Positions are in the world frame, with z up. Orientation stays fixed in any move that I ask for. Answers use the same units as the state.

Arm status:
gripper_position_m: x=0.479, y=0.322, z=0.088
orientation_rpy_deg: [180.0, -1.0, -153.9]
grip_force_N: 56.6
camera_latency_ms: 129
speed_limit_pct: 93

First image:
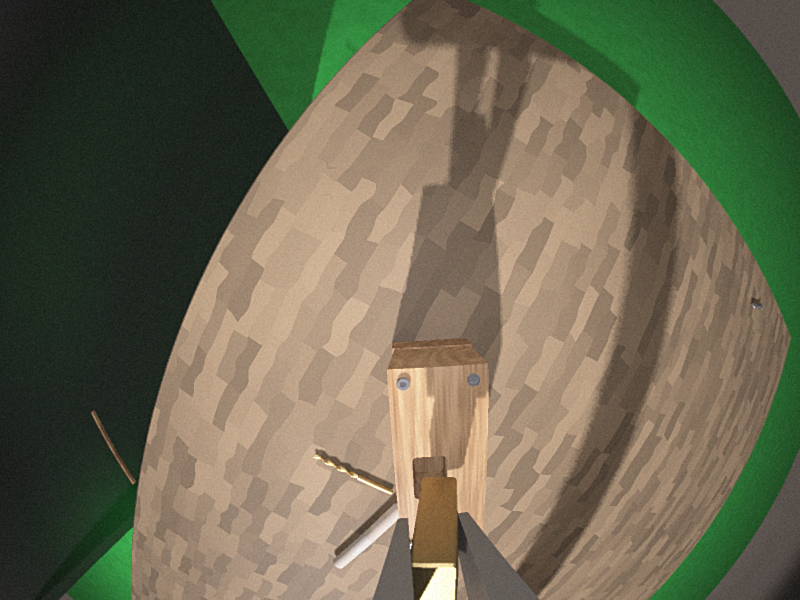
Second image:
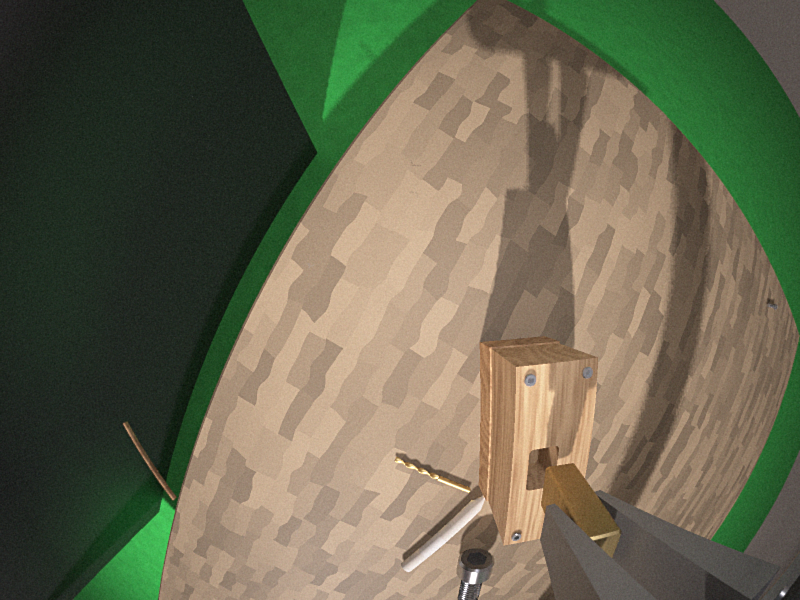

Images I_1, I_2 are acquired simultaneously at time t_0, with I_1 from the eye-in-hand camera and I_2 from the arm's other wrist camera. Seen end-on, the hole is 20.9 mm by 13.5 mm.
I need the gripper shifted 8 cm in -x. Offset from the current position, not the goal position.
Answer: x=-0.080, y=0.000, z=0.000

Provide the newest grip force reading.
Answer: 56.6 N
